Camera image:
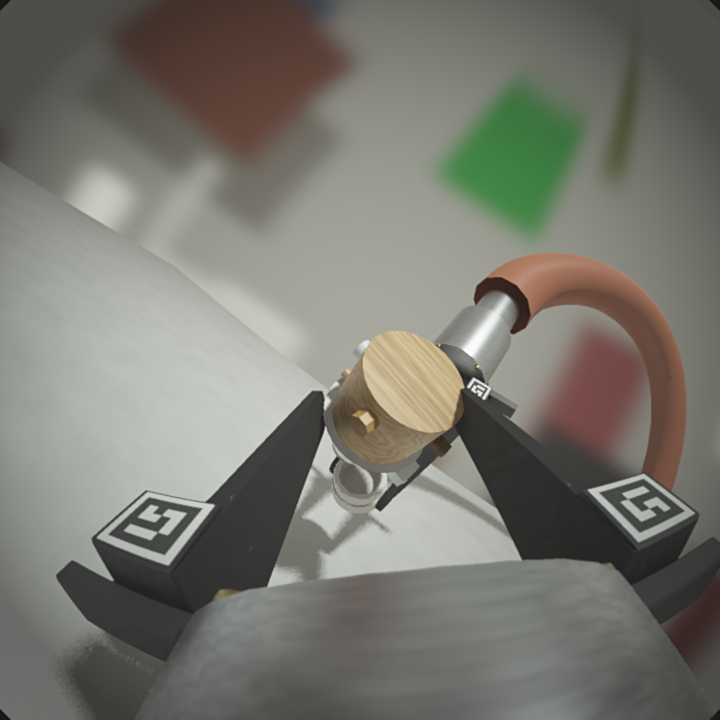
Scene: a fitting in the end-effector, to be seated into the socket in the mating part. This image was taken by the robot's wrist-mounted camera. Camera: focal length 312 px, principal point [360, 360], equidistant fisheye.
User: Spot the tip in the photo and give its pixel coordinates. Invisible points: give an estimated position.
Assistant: [351, 445]
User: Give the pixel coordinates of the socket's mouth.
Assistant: [360, 474]
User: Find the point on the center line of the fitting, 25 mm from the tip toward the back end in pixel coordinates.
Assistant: [368, 428]
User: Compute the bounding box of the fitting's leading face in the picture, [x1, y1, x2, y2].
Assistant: [332, 427, 369, 464]
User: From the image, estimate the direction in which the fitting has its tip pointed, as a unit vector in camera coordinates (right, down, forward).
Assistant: [-0.37, 0.57, 0.73]
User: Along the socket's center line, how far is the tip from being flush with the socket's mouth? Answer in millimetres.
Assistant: 15.4 mm
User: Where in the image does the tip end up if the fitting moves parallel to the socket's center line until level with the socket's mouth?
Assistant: [350, 457]
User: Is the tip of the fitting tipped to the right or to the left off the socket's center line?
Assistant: left
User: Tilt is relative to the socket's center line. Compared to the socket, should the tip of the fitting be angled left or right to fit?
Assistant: Right.
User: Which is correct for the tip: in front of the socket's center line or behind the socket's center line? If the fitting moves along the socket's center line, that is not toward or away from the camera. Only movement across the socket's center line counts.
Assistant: behind
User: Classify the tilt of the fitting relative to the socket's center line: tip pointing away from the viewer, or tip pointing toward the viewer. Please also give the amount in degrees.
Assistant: 6.0 degrees away
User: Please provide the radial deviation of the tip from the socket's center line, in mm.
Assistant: 12.7
